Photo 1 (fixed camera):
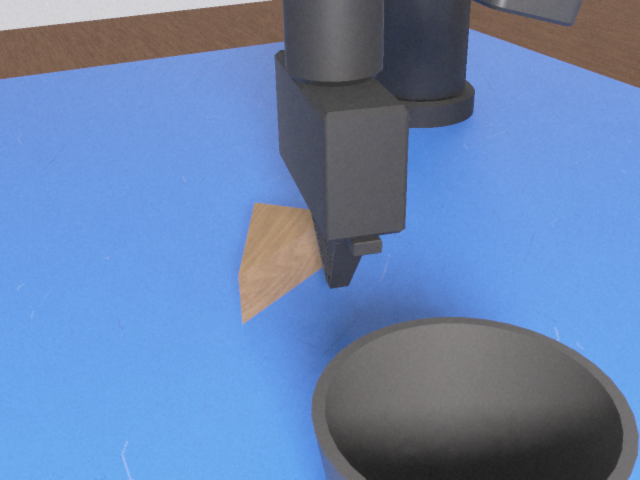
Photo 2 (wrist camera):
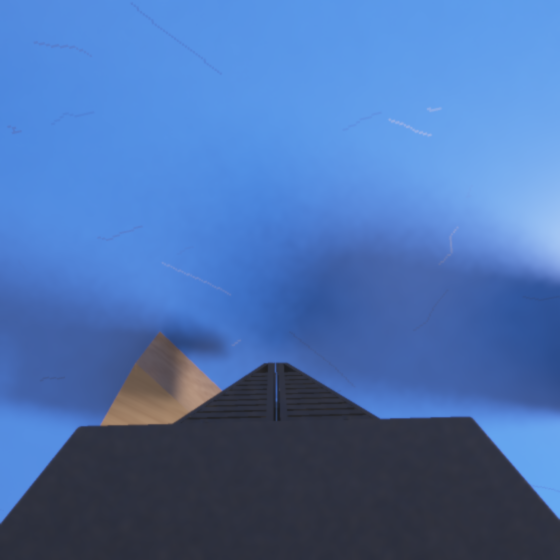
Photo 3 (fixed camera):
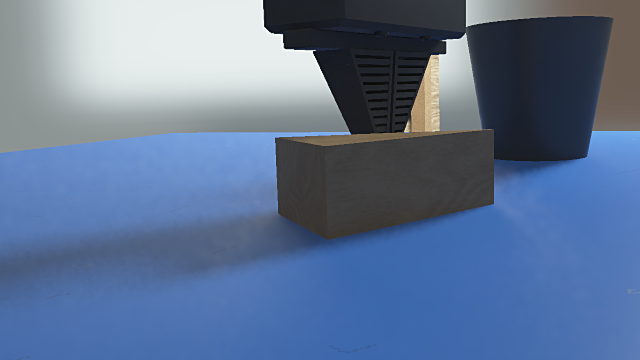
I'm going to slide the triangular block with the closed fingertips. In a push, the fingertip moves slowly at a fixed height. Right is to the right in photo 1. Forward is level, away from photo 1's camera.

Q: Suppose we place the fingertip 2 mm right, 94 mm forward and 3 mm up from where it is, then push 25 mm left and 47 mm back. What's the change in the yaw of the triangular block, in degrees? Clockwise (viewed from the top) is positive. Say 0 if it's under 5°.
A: 0
